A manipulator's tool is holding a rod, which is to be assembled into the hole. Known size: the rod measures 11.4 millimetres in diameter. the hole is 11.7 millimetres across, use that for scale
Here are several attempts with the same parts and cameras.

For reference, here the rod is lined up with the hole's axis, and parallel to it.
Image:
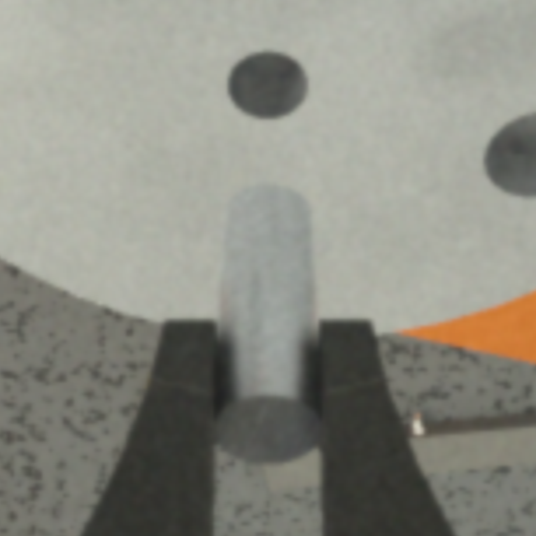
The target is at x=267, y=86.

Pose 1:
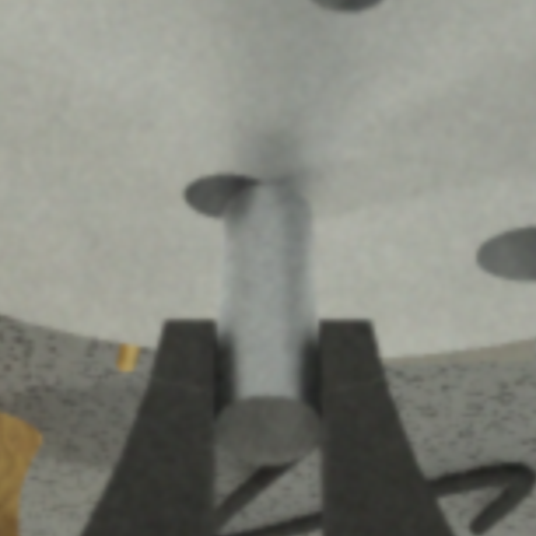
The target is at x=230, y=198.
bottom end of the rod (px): x=267, y=219
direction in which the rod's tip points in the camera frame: [0.00, -0.69, 0.73]
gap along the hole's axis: 2.2 mm

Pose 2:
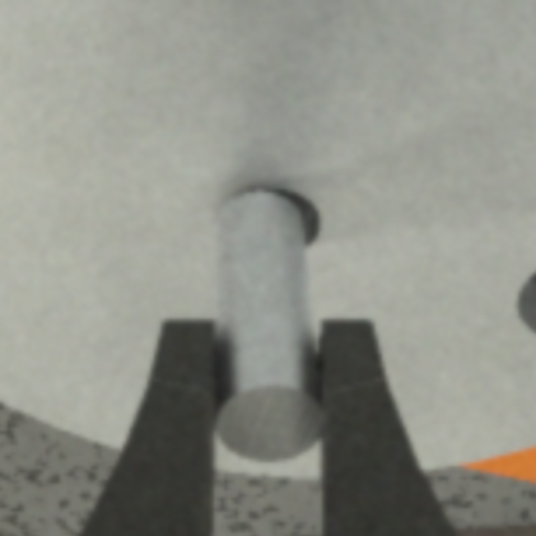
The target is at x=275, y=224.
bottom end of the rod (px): x=258, y=228
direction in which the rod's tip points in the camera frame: [-0.05, -0.63, 0.77]
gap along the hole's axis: 1.7 mm

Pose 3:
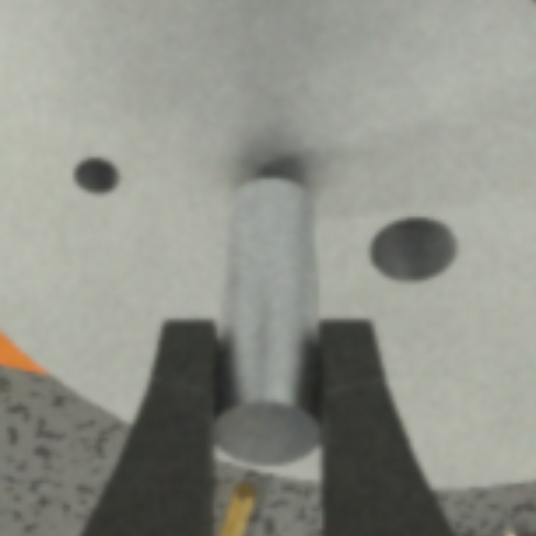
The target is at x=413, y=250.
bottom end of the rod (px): x=271, y=212
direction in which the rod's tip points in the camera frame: [0.02, -0.72, 0.69]
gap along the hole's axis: 3.9 mm

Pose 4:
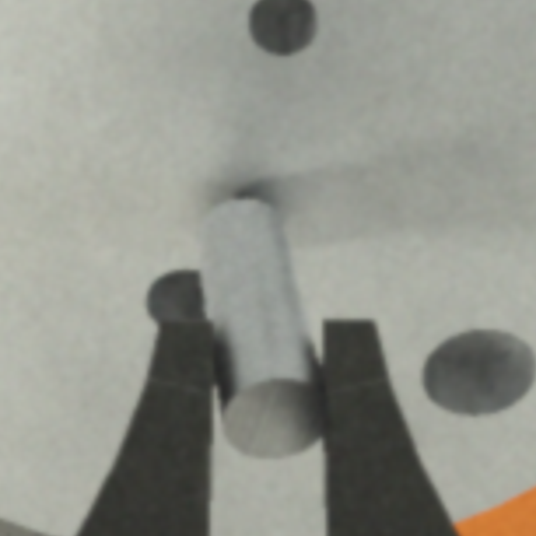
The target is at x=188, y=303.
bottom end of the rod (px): x=241, y=237
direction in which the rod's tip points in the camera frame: [-0.13, -0.58, 0.80]
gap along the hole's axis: 3.6 mm

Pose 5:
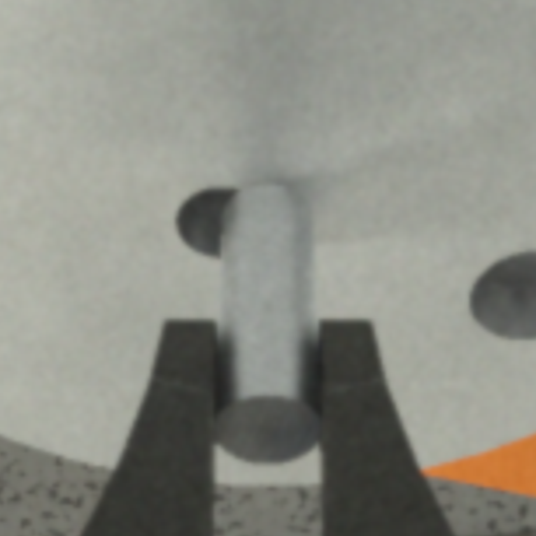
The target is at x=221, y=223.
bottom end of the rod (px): x=267, y=219
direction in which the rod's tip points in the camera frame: [0.00, -0.69, 0.73]
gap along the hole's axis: 0.3 mm

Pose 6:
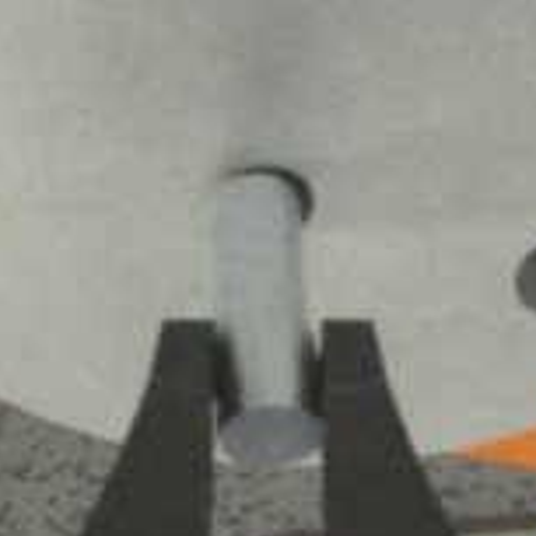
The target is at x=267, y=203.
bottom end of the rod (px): x=253, y=207
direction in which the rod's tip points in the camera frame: [-0.07, -0.75, 0.66]
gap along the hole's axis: 0.9 mm

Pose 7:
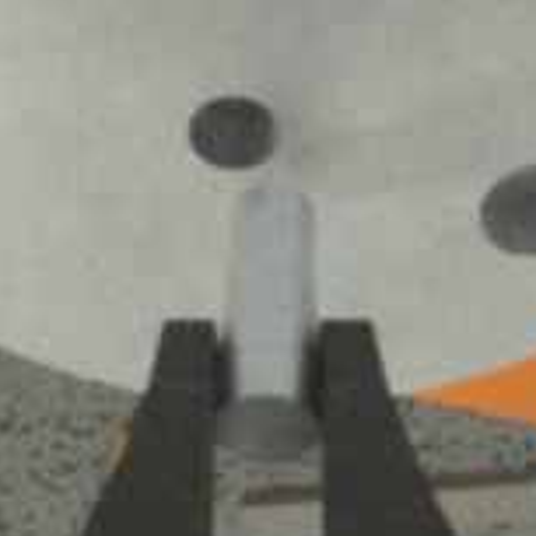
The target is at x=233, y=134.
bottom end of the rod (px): x=273, y=219
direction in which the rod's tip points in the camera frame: [0.02, -0.68, 0.73]
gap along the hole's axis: 8.6 mm
